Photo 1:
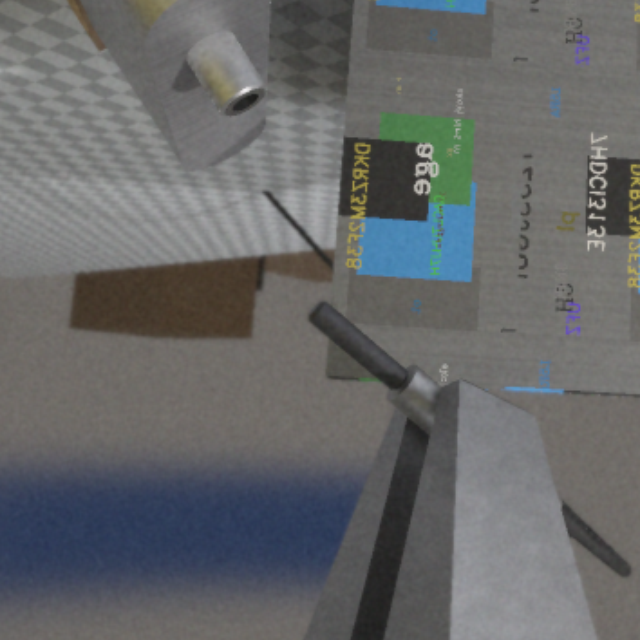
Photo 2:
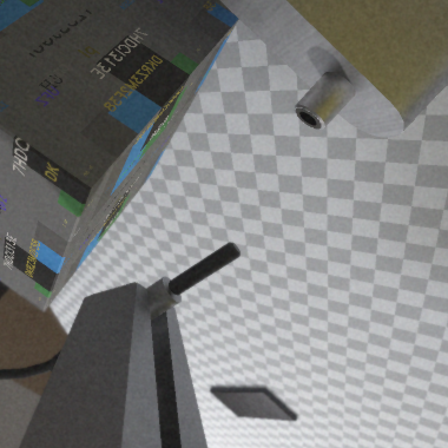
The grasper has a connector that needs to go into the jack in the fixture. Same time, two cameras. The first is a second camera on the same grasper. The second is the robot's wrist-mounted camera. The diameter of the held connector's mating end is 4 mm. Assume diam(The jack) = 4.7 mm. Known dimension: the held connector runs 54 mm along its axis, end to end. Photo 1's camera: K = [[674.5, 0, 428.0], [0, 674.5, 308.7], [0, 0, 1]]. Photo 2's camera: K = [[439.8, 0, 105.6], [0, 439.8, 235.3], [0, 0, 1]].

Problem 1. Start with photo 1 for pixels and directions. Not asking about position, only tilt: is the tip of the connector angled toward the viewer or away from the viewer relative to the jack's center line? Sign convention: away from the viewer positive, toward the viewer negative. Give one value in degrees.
-12
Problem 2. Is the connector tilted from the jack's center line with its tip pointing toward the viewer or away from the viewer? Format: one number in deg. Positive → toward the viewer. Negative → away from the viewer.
12
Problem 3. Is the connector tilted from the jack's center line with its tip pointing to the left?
yes
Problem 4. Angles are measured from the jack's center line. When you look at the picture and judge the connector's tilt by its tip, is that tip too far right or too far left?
The tip is too far left.
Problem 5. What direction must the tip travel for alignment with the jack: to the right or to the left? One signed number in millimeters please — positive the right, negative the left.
8.1
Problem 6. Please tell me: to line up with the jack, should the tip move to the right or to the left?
right
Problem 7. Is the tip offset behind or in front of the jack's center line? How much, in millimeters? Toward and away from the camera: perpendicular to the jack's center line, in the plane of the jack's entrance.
in front, 6.9 mm
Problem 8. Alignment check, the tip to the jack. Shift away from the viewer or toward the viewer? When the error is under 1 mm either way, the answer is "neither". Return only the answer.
away
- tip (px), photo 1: [314, 308]
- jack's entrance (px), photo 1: [245, 102]
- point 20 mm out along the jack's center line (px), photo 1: [314, 210]
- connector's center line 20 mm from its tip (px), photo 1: [410, 389]
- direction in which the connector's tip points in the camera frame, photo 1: [-0.71, -0.64, -0.28]
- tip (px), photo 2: [236, 247]
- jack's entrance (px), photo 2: [308, 118]
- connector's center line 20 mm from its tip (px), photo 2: [165, 293]
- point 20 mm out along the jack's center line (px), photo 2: [248, 183]
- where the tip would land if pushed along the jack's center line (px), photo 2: [345, 130]
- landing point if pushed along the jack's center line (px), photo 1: [189, 116]
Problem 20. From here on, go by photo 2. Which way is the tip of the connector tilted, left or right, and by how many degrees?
Right, 14 degrees
